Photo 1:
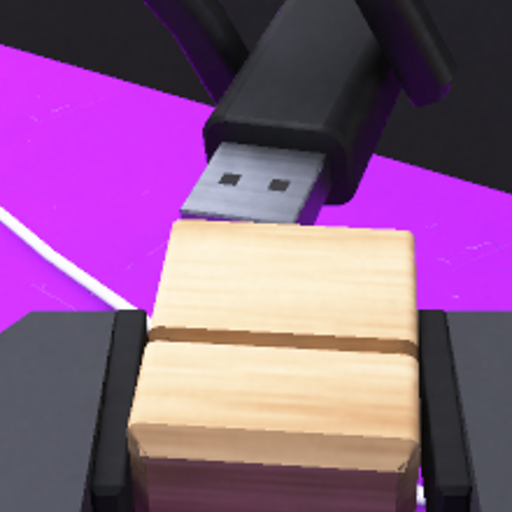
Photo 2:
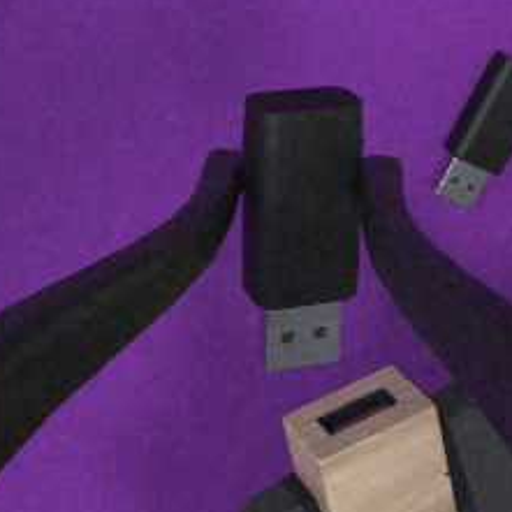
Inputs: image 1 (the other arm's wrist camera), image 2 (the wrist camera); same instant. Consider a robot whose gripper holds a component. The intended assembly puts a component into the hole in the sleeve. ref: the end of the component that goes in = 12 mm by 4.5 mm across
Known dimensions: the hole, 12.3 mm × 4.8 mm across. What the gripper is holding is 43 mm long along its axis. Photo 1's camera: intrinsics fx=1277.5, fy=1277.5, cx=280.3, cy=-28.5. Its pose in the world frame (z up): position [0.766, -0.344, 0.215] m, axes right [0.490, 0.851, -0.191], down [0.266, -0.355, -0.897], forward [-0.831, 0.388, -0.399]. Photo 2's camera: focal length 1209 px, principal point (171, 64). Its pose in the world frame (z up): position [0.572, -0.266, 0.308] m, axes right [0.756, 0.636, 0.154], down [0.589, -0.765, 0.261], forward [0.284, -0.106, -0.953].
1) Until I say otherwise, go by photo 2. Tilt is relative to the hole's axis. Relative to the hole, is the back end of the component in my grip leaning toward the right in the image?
Yes
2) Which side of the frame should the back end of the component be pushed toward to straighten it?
Left
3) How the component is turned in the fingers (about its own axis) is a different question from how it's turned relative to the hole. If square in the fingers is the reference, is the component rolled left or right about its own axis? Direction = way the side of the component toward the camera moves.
right
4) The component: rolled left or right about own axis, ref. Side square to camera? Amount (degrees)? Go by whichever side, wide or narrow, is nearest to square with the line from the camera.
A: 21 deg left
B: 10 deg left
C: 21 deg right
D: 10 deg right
C
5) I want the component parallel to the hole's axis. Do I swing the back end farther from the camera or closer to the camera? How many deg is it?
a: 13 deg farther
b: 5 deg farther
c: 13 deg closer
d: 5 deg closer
d
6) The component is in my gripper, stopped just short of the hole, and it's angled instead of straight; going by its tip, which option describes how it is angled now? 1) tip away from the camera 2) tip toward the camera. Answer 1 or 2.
2
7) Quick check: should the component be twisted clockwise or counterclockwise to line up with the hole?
counterclockwise
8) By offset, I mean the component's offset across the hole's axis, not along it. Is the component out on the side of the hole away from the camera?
Yes
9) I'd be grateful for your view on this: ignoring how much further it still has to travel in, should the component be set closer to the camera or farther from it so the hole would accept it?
closer
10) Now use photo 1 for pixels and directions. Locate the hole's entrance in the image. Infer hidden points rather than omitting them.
(292, 280)
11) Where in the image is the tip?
(237, 236)
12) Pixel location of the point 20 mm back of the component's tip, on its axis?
(299, 121)
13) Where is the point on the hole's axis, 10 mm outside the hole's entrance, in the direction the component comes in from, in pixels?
(299, 207)
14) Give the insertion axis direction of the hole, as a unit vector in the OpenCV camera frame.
[-0.07, 0.49, -0.87]
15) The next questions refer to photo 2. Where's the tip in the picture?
(298, 360)
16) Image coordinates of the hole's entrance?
(357, 411)
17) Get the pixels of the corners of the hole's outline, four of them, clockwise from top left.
(316, 419), (383, 387), (398, 402), (330, 436)
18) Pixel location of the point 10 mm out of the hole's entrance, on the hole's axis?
(345, 359)
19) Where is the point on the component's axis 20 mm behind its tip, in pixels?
(300, 243)
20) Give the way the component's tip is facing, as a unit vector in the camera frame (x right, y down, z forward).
[0.01, 0.96, 0.29]
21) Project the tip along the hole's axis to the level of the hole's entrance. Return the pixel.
(311, 413)
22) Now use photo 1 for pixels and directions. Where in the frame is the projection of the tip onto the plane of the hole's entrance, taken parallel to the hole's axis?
(225, 312)
